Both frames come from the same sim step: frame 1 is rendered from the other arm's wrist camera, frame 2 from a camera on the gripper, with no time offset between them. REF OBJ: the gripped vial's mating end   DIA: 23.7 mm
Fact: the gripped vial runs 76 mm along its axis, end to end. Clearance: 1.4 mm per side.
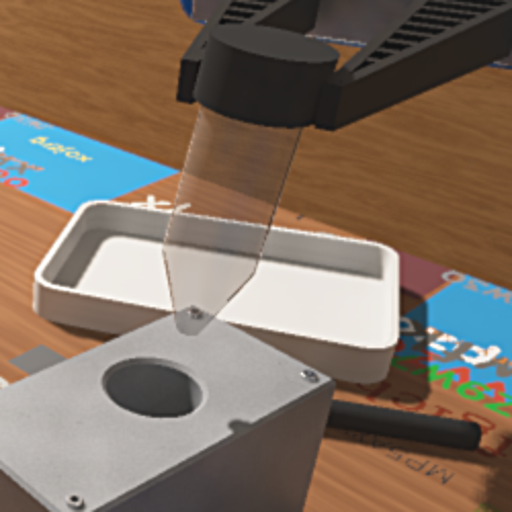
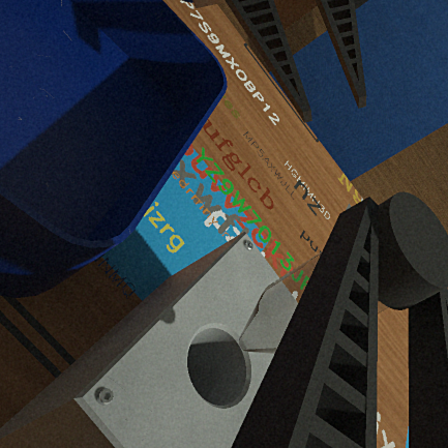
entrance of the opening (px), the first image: (154, 386)
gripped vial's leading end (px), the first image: (187, 330)
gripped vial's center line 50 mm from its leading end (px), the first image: (240, 153)
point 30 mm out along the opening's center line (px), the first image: (167, 292)
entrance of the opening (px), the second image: (220, 363)
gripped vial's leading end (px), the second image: (246, 342)
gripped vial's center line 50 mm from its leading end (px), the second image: (354, 278)
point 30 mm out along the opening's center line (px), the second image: (284, 331)
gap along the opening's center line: 19 mm
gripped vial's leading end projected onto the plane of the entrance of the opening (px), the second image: (206, 363)
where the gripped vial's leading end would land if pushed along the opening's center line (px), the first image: (178, 388)

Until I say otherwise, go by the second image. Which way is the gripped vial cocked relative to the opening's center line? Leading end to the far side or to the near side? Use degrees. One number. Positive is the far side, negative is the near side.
6

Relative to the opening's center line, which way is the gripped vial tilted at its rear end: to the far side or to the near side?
near side

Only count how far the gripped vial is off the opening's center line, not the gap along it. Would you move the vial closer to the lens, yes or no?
No

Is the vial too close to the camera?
Yes.
